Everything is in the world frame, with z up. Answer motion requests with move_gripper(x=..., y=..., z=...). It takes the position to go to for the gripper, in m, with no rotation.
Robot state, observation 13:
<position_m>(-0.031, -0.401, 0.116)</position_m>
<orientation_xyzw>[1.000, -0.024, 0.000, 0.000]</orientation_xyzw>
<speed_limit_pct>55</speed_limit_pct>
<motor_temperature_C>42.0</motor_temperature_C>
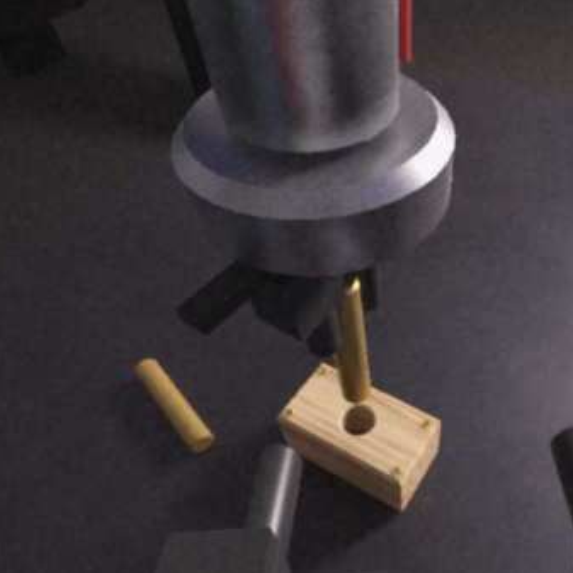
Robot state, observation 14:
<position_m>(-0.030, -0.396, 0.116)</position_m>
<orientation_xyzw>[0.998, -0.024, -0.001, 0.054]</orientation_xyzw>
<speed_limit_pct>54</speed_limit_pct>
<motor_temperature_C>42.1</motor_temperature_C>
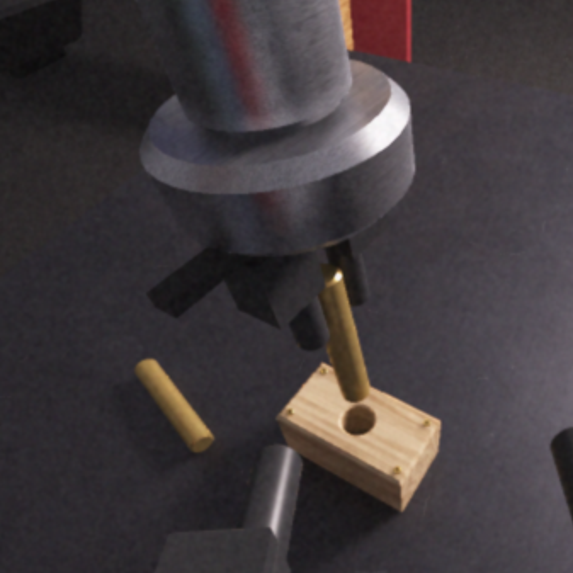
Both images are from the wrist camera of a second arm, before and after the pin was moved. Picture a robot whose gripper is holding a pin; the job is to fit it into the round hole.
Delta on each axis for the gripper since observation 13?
(0.001, 0.005, 0.000)

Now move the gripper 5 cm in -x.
move_gripper(x=-0.080, y=-0.396, z=0.116)
